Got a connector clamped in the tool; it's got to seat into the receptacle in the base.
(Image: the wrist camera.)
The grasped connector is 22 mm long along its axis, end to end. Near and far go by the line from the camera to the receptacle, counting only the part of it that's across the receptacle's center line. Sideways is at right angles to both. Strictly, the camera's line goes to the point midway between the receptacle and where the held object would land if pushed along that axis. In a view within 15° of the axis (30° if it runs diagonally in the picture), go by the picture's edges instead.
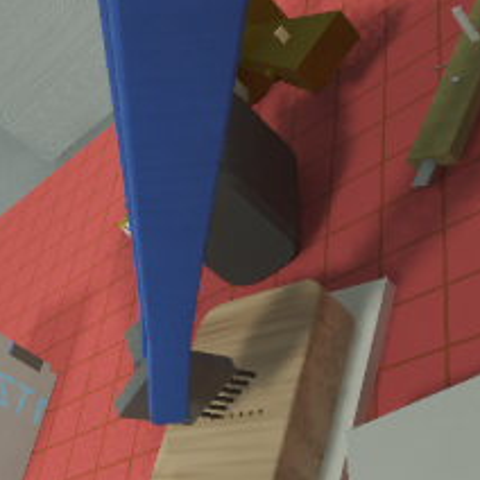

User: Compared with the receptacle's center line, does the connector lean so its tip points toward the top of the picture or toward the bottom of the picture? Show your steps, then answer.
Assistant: Tip at (236, 396)
20 mm back along its center line: (146, 383)
If it were straight, that would be at (161, 344)
The difference has a component of 40.4 px toward the bottom of the picture
At about 5.69 px/mm, that's 40.4 / 5.69 = 7.1 mm
Its rear end leans asin(7.1 / 20) = 21° that way, so its tip points toward the top of the picture
=> up
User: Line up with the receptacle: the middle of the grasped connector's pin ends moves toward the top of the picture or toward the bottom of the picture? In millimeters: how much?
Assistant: 2.8 mm down
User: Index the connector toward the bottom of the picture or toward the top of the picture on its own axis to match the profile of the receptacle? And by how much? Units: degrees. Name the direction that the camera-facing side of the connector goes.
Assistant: 30 degrees down
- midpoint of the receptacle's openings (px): (236, 413)
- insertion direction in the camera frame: [0.71, 0.43, 0.55]
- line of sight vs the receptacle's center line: 53 degrees
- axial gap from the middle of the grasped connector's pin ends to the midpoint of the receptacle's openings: 3.1 mm
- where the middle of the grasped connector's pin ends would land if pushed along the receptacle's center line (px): (247, 403)
